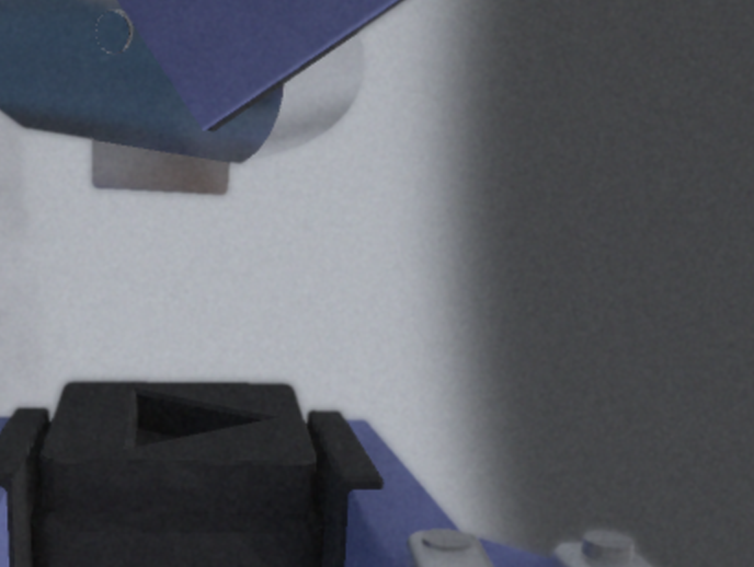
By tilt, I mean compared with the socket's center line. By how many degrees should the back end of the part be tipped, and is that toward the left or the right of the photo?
2°, toward the left.

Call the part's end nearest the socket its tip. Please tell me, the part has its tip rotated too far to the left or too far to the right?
Too far to the left.

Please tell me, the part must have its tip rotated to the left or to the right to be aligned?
To the right.

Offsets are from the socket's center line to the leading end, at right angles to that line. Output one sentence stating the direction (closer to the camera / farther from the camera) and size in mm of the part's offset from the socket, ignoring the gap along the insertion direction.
The part is 5 mm farther from the camera.

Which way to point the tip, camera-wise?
Toward the camera.

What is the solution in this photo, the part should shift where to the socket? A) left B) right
B
